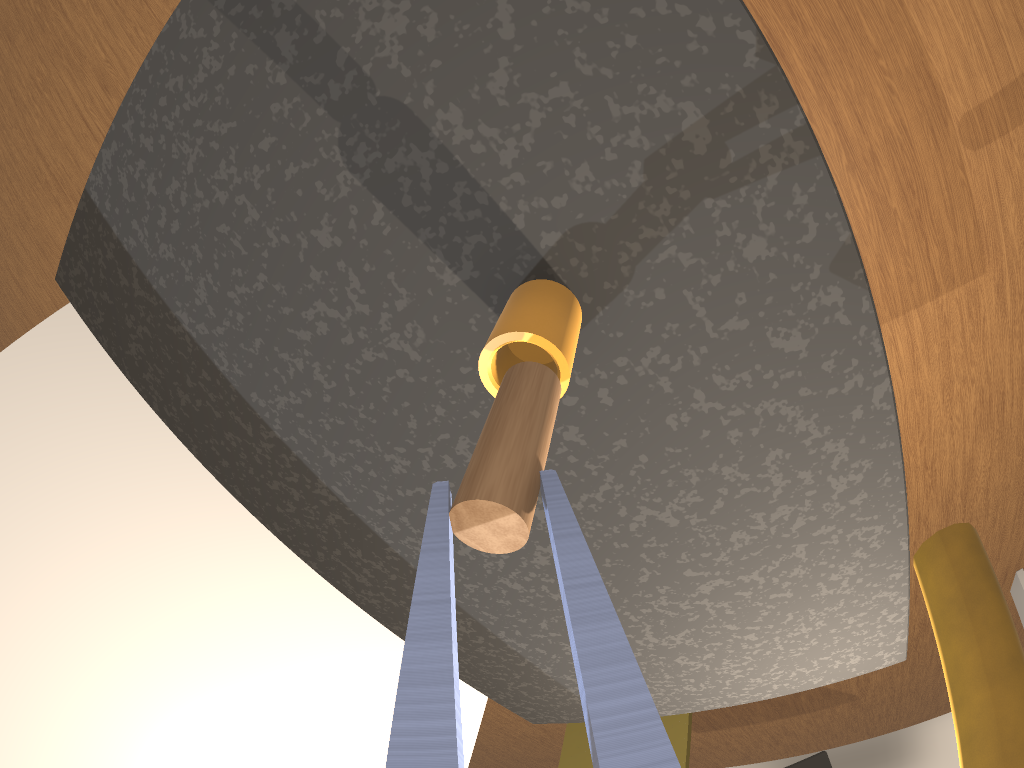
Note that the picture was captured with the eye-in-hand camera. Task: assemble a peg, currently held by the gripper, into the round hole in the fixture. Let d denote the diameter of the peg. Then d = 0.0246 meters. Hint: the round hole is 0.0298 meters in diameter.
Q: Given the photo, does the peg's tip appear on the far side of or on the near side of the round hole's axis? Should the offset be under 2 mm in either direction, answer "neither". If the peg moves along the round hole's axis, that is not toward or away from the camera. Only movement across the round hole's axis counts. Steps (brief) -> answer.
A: Tip at (531, 387), round hole at (523, 372)
Gap along the axis ≈ 11.9 mm
Pushed straight in, it lands at (536, 371)
Its miss has a component of 5.5 px to the near side
Scale that way ≈ 1.9 px/mm
Offset = 5.5 / 1.9 = 2.9 mm
So: Near side
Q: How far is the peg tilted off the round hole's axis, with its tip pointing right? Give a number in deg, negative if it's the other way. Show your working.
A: Tip at (531, 387)
50 mm back along its center line: (506, 469)
If it were straight, that would be at (504, 472)
The difference has a component of 0.8 px right
At about 3.0 px/mm, that's 0.8 / 3.0 = 0.3 mm
Its rear end leans asin(0.3 / 50) = 0° that way
So: 0
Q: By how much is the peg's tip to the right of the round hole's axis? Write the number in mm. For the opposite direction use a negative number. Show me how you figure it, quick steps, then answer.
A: Tip at (531, 387), round hole at (523, 372)
Gap along the axis ≈ 11.9 mm
Pushed straight in, it lands at (536, 371)
Its miss has a component of 12.2 px right
Scale that way ≈ 2.31 px/mm
Offset = 12.2 / 2.31 = 5.3 mm
So: 5.3
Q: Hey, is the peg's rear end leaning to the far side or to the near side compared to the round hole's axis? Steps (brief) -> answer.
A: If it were straight, the peg would be seen about 37° from end-on
It's seen about 35° from end-on
Its rear end leans 37 - 35 = 2° to the near side, so its tip points to the far side
So: Near side
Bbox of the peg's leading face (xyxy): [502, 361, 561, 411]
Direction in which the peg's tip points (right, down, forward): [0.21, -0.54, 0.82]
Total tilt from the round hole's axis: 2°
